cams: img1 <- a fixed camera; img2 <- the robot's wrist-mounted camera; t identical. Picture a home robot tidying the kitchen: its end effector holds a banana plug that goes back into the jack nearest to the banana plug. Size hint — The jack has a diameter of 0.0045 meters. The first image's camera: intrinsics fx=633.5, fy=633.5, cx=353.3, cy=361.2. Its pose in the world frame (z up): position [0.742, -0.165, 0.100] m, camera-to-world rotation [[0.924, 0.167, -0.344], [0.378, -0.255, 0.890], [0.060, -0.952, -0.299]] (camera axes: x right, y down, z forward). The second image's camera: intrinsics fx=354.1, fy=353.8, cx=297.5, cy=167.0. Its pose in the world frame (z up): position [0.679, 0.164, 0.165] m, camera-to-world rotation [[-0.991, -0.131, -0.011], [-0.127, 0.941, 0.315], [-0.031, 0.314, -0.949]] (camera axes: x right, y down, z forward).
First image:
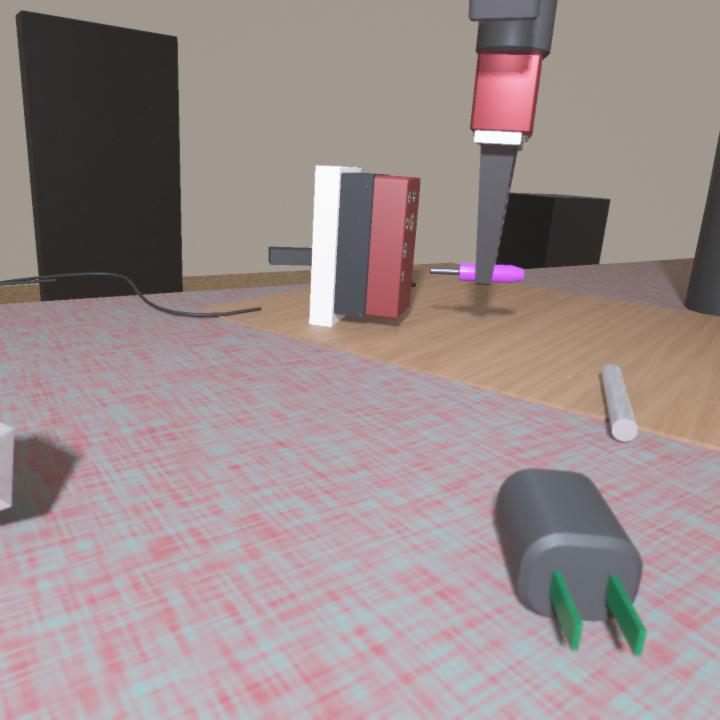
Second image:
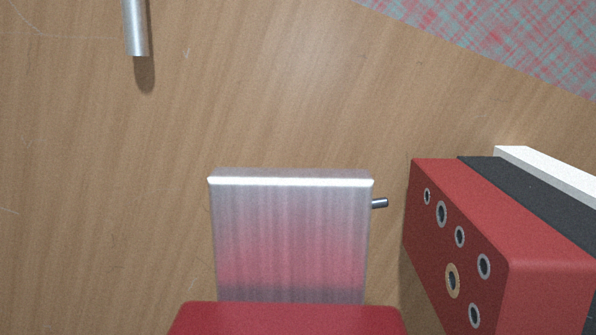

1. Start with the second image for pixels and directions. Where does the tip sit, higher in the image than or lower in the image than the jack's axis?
Lower
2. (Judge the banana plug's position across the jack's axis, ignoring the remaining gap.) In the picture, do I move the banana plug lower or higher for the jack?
Move it higher in the picture.
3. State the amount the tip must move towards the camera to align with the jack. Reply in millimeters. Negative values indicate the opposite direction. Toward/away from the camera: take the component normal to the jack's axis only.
-4.7
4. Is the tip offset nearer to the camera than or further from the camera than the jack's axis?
Nearer
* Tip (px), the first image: (429, 270)
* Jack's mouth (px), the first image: (402, 276)
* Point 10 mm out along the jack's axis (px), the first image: (418, 277)
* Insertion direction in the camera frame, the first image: [-0.96, -0.13, 0.23]
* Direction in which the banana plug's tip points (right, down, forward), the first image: [-0.99, -0.06, 0.09]
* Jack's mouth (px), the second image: (426, 196)
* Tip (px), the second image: (387, 201)
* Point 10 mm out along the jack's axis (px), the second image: (401, 195)
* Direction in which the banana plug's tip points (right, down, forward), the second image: [0.99, -0.15, -0.05]
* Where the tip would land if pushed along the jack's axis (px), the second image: (431, 202)
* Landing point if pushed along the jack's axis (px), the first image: (403, 267)
